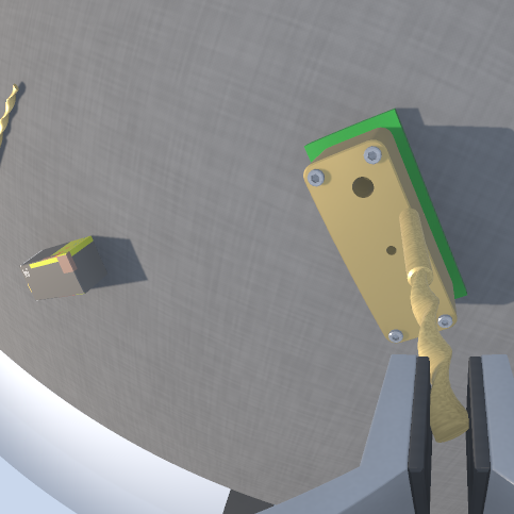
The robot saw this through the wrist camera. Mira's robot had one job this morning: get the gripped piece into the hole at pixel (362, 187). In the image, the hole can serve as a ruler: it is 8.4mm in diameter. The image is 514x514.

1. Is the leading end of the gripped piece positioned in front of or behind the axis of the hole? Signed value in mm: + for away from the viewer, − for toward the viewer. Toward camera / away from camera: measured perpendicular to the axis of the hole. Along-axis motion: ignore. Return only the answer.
3
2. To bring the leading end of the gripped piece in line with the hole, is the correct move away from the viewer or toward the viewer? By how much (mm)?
toward, 3 mm
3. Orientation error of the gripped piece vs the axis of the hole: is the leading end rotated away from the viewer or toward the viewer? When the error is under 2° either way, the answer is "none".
none
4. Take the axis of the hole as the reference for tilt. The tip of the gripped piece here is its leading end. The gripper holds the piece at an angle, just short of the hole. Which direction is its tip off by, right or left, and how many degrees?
Left, 7 degrees
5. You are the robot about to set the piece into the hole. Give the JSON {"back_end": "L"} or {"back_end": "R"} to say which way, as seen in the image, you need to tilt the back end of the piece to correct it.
{"back_end": "L"}
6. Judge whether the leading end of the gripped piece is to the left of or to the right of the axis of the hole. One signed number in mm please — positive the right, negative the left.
19
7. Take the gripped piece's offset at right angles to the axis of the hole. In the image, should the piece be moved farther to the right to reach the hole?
No
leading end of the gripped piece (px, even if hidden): [409, 216]
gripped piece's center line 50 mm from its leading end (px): [424, 297]
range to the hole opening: 15.3 cm
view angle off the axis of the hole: 20°
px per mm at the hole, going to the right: 2.6
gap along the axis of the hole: 9 mm
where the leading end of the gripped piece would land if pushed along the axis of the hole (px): [409, 208]
